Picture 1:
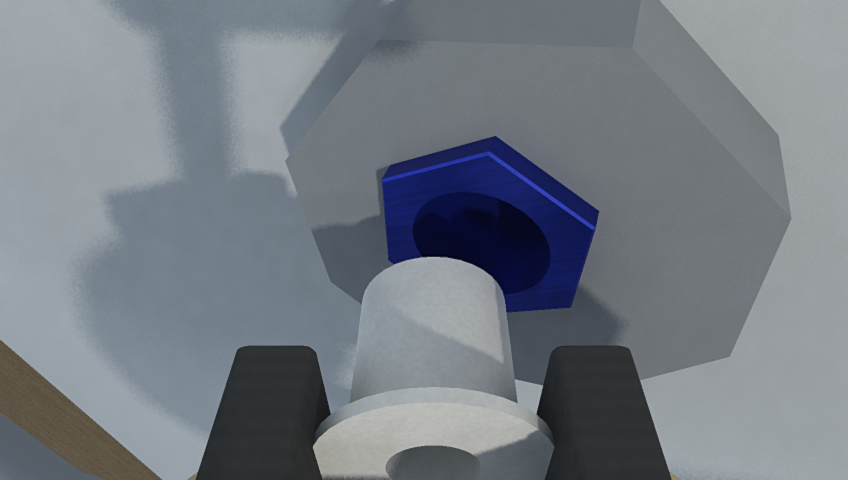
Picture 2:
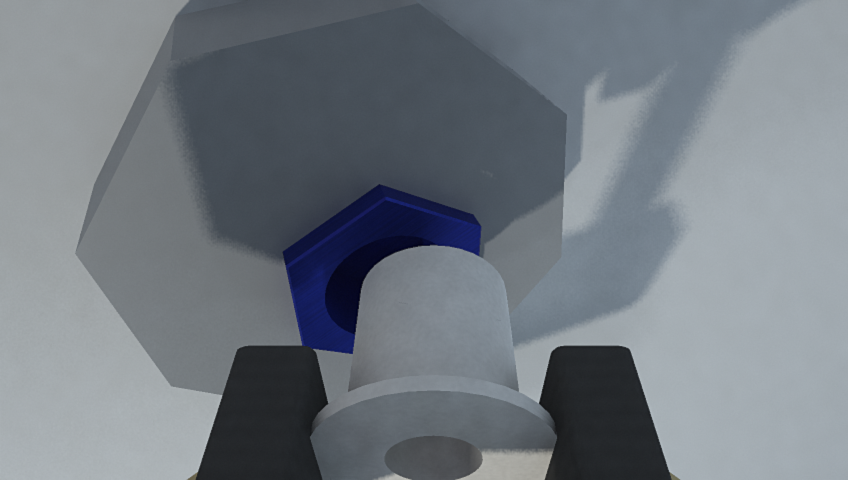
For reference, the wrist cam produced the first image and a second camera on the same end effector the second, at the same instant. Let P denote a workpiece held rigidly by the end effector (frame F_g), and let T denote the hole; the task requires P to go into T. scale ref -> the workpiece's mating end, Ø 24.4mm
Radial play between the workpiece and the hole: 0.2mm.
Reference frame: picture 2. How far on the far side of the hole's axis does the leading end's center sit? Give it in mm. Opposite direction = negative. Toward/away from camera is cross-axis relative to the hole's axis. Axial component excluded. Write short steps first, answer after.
Picture 2: leading end at (433,298), hole at (391,289)
Picture 1: leading end at (433,307), hole at (479,247)
Let g be the gap along the axis, d the offset away from picture 2's camera, and s the offset to the right in picture 2
s ≈ 6.2 mm
In picture 2 it looks 4.1 mm out along the axis: 0.7 g + 0.71 d - 0.03 s = 4.1
In picture 1 it looks 12.5 mm out along the axis: 0.75 g - 0.6 d + 0.29 s = 12.5
Solving: g = 10.7 mm, d = -4.5 mm
Answer: -4.5
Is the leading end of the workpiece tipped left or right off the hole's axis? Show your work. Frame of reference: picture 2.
Leading end at (433,298)
20 mm back along its center line: (433,404)
If it were straight, that would be at (478,392)
The difference has a component of 46.0 px left
At about 7.08 px/mm, that's 46.0 / 7.08 = 6.5 mm
Its rear end leans asin(6.5 / 20) = 19° that way, so its leading end points right
Answer: Right
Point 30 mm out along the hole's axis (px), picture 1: (422,397)
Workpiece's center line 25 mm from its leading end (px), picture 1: (433,446)
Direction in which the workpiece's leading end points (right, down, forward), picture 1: [0.00, -0.67, 0.74]
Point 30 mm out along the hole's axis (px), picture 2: (444,422)
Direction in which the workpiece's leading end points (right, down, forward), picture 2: [0.00, -0.67, 0.74]
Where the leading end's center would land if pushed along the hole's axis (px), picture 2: (415,259)
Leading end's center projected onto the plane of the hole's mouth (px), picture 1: (452,263)
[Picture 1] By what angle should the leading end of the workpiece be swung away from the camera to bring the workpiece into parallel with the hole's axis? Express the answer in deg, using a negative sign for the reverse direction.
-8
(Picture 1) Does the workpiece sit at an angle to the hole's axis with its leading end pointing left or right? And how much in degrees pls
Left, 17°
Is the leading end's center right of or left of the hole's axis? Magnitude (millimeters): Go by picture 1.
Left, 3.5 mm
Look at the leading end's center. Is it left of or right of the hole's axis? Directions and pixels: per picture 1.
Left
